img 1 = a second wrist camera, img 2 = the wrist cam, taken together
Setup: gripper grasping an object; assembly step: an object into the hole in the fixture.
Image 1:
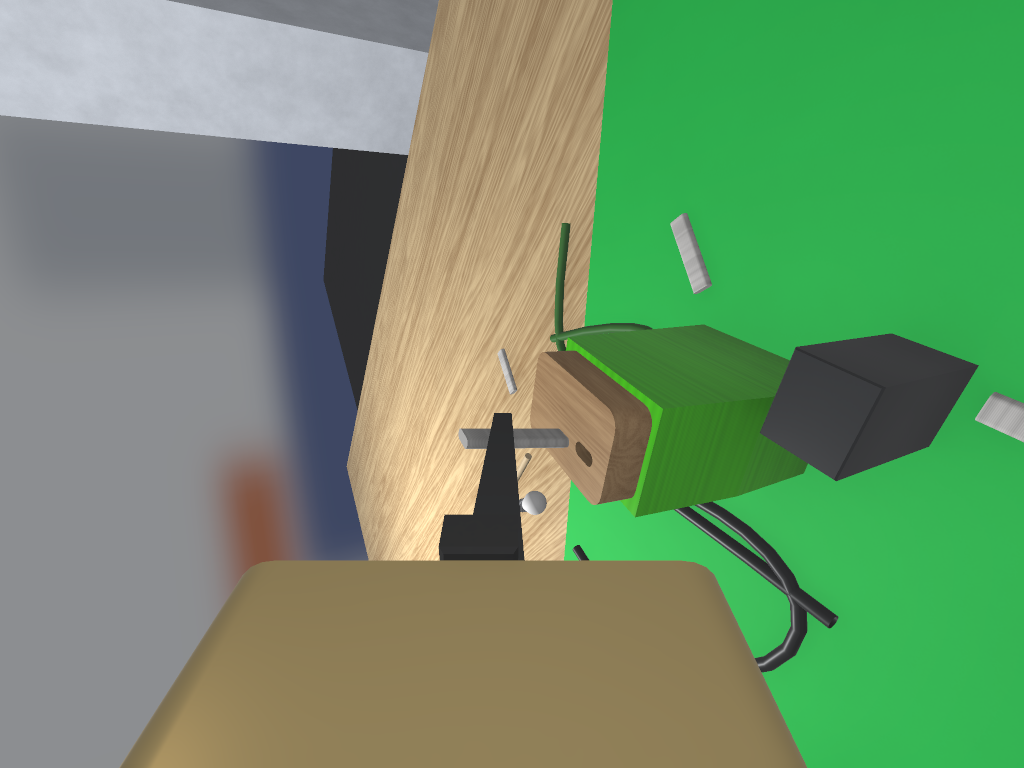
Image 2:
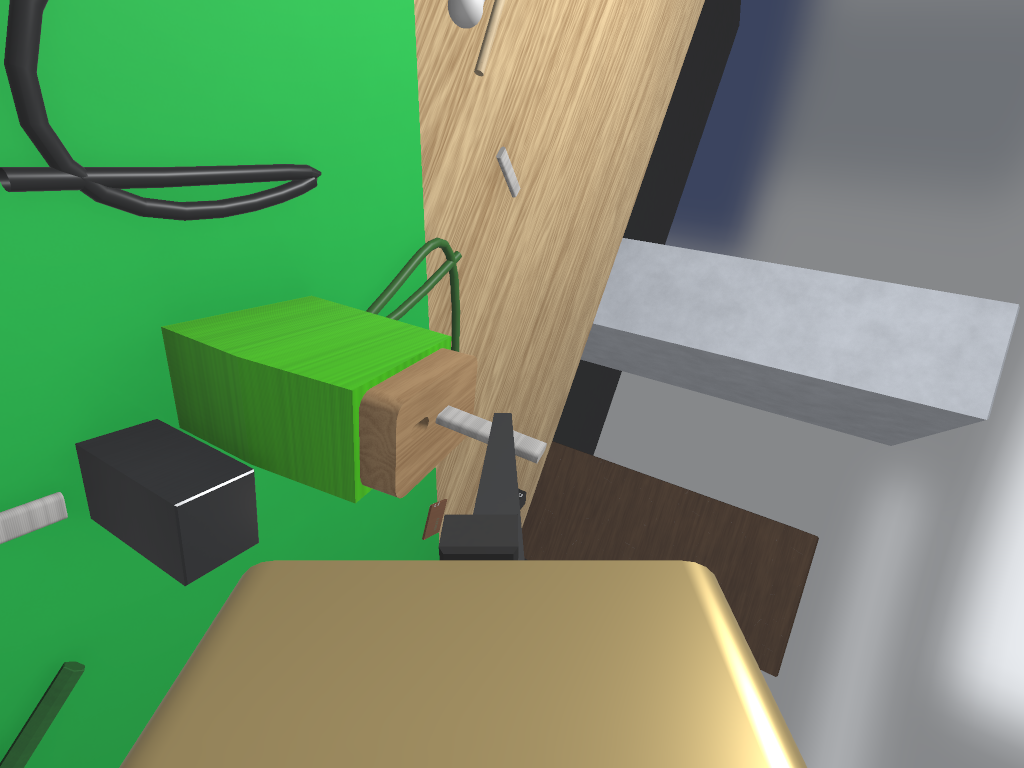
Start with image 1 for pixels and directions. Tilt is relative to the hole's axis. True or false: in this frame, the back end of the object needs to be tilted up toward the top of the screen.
False

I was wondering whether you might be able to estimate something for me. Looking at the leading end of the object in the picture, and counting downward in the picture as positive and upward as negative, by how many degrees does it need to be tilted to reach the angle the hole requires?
-6°

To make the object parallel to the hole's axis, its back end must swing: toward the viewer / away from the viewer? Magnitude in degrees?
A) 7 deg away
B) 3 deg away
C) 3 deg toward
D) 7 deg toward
B

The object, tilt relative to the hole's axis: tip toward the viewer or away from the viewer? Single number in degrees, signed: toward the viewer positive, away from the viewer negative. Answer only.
-3

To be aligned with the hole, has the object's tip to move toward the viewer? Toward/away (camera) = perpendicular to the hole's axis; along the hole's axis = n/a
yes

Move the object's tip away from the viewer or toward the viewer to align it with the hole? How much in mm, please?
10.8 mm toward
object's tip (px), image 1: x=562, y=438
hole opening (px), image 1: x=583, y=454
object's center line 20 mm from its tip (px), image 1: x=515, y=438
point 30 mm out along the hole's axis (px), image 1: x=508, y=464
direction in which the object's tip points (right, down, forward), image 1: [0.91, 0.04, 0.40]
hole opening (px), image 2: x=419, y=428
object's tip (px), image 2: x=442, y=414
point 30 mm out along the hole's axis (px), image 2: x=495, y=451
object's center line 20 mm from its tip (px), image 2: x=489, y=432
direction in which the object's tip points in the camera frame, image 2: [-0.91, -0.33, 0.24]
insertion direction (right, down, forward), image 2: [-0.92, -0.24, 0.30]
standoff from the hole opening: 2.2 mm
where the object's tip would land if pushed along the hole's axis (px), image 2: x=437, y=413
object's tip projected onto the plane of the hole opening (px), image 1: x=567, y=437

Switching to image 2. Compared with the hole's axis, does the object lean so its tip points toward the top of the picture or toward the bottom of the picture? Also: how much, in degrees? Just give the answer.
5 deg up
